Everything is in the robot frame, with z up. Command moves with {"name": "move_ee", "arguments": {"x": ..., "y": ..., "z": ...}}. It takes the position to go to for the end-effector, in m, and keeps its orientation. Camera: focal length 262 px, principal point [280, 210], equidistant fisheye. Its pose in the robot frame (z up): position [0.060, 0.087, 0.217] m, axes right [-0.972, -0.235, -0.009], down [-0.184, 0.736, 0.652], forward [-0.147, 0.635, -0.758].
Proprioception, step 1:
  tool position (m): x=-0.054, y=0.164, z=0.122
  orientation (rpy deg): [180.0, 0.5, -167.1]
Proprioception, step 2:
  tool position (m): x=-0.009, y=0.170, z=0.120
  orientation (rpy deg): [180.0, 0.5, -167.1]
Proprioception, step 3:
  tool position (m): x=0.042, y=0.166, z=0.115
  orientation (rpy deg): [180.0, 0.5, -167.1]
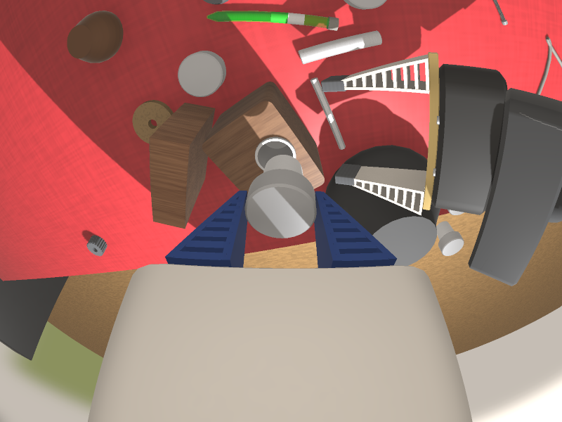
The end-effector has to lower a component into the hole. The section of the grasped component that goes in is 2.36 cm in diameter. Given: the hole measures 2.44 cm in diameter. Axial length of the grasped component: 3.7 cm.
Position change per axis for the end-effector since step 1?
x=0.096, y=0.002, z=-0.007
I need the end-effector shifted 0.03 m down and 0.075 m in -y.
{"name": "move_ee", "arguments": {"x": 0.042, "y": 0.091, "z": 0.085}}
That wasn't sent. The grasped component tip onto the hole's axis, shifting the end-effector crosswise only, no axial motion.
{"name": "move_ee", "arguments": {"x": 0.046, "y": 0.175, "z": 0.115}}
